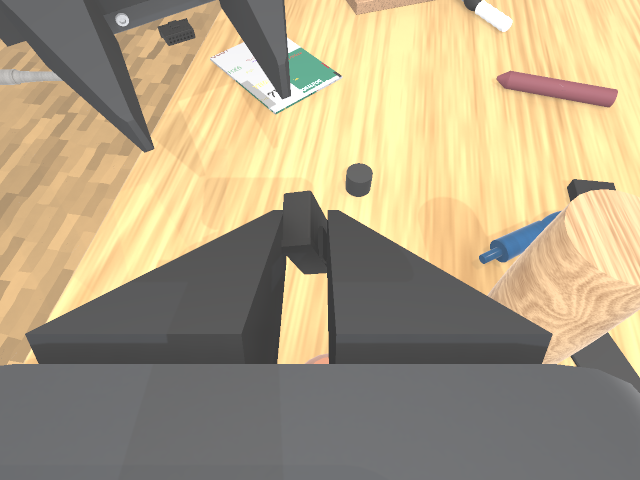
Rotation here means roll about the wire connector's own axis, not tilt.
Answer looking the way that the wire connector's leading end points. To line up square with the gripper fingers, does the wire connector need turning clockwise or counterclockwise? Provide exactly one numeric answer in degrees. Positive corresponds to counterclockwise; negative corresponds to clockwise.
-13.9
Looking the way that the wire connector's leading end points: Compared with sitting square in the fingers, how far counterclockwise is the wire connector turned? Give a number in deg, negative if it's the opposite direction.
13.9
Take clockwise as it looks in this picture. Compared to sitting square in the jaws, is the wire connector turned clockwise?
No
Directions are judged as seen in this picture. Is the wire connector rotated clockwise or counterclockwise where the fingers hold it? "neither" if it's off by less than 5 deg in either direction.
Counterclockwise
